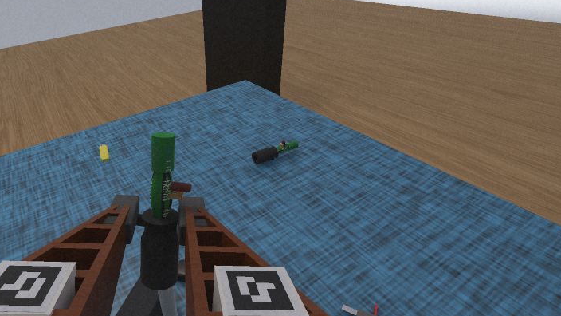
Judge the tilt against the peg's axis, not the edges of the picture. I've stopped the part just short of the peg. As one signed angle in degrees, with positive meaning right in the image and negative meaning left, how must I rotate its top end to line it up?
-11.2°

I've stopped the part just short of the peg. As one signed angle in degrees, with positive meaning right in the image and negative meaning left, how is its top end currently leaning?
11.2°

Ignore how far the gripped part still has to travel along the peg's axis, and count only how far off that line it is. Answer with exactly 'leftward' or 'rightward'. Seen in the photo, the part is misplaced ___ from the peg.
leftward

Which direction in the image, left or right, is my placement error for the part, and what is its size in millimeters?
Left, 1.7 mm

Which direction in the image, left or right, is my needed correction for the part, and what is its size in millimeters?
Right, 1.7 mm

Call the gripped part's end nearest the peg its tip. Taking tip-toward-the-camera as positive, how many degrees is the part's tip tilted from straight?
16.1 degrees

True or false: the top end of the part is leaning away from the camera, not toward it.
True
